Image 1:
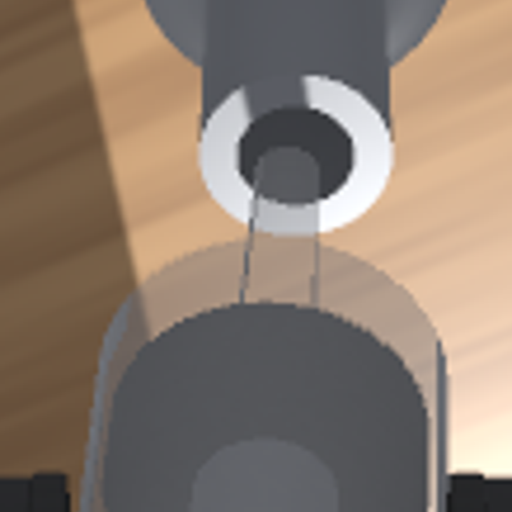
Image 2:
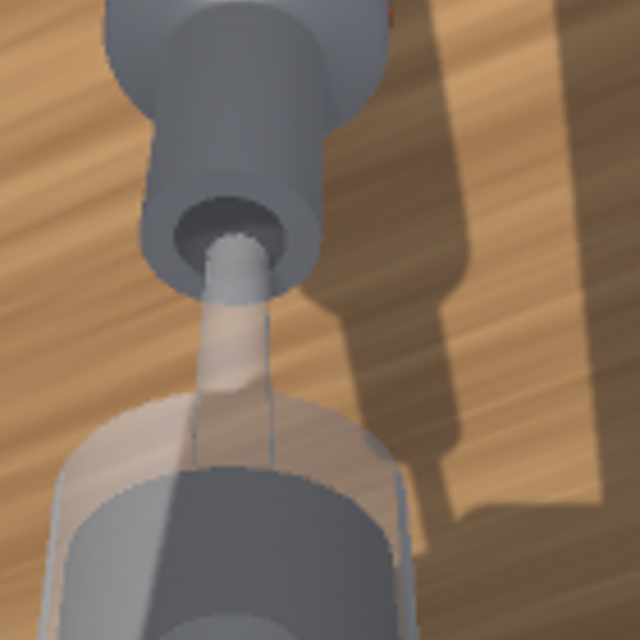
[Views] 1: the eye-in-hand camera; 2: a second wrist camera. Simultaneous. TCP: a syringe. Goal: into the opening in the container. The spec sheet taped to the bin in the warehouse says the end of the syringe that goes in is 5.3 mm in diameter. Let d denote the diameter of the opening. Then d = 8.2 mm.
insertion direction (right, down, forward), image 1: [0.01, -0.69, 0.72]
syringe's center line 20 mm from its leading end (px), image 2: [232, 472]
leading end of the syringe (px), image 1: [287, 172]
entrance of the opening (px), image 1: [295, 156]
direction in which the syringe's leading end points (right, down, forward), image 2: [-0.05, -0.63, 0.77]
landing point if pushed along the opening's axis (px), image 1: [287, 157]
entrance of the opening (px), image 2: [230, 239]
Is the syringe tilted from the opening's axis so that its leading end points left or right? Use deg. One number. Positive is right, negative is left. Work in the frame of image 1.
2
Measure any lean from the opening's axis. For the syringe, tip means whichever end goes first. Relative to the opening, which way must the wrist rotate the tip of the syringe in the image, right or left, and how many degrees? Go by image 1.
Left, 2 degrees
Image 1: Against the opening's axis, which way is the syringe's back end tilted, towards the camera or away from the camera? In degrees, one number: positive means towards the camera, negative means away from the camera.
1
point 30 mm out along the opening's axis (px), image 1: [295, 443]
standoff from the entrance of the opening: 2 mm
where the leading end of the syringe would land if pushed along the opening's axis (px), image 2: [238, 239]
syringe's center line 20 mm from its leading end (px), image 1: [274, 353]
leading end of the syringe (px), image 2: [236, 255]
